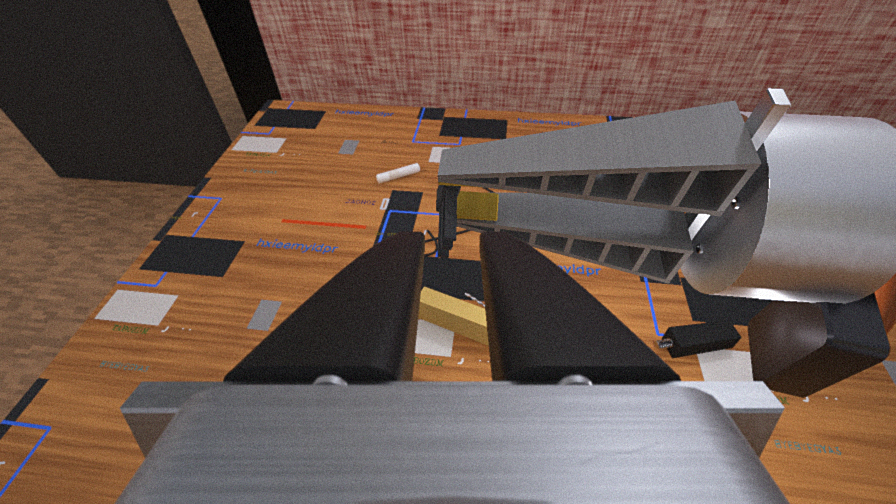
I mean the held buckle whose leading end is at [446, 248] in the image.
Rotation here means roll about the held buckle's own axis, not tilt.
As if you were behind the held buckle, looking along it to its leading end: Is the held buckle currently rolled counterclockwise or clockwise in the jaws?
counterclockwise
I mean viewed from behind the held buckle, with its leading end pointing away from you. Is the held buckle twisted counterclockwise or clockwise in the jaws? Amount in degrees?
counterclockwise, 15 deg
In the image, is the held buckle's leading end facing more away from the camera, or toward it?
toward
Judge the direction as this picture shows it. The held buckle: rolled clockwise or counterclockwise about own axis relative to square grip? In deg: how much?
clockwise, 15 deg
